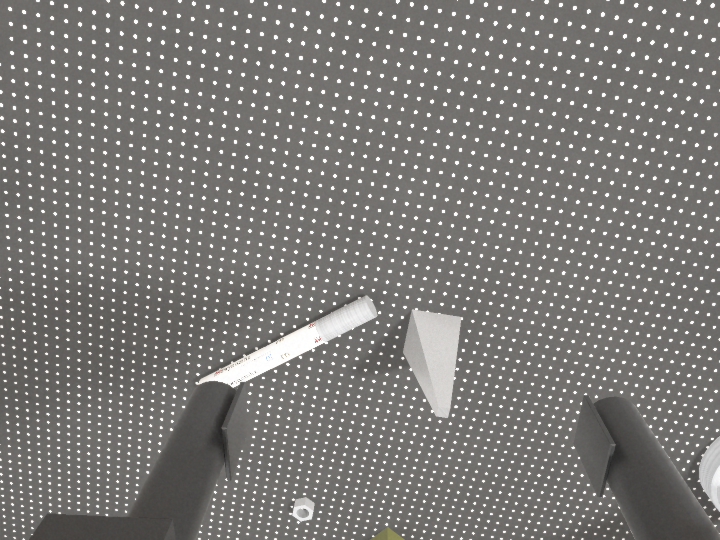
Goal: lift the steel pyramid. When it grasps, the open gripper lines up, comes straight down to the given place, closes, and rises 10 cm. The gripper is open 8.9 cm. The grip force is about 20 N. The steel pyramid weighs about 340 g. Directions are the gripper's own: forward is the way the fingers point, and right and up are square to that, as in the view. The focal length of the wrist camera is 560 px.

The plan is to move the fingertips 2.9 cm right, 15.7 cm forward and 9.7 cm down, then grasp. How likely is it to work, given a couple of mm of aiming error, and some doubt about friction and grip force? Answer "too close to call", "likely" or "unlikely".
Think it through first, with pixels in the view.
Open fingertips: (365, 379) and (515, 385)
Their height above the table: 6.5 cm
Way in: clear.
The fingers overlap it by 2.2 cm from their tips.
Width at the pads: 1.4 cm
Once gripped, the pads press on it about 10° from head-on.
Weight: about 340 g
Center of mass: (434, 354), 0.2 cm horizontally from the middle of where it's gripped
The pads can hold that.
Answer: likely
